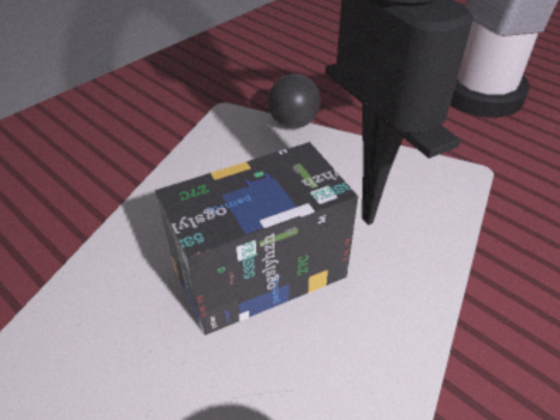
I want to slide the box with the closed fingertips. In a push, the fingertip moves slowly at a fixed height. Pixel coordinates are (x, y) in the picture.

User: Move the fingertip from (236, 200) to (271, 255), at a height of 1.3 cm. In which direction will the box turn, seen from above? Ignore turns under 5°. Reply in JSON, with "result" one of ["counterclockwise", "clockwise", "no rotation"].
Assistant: {"result": "clockwise"}
